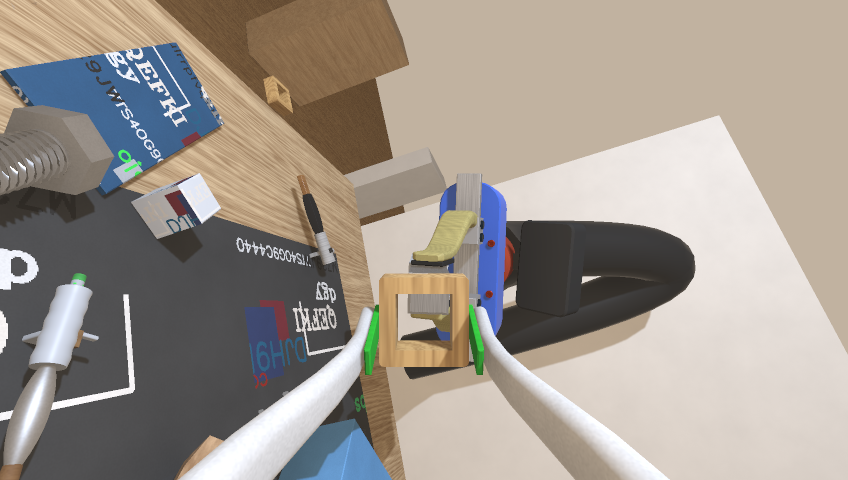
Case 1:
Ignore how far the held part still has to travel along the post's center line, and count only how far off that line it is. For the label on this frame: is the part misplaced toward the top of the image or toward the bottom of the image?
Bottom

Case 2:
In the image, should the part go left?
No

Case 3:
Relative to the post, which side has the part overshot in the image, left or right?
Left

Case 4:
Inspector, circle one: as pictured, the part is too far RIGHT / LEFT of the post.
Left

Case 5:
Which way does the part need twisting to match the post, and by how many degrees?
Clockwise, 2°
